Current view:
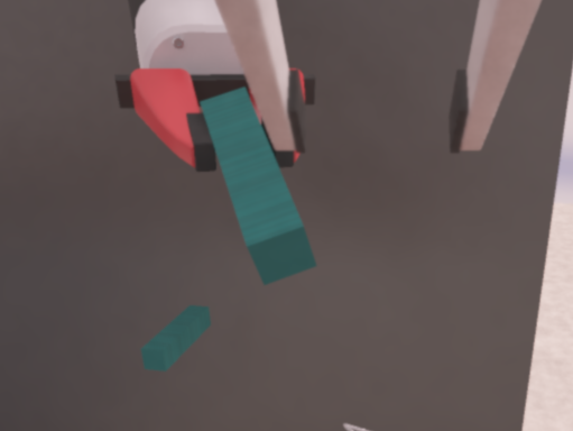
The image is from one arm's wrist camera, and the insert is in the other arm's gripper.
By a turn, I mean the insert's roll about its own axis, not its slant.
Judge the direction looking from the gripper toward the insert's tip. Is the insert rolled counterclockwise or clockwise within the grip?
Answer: clockwise

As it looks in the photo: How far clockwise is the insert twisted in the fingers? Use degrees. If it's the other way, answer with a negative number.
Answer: -18.0
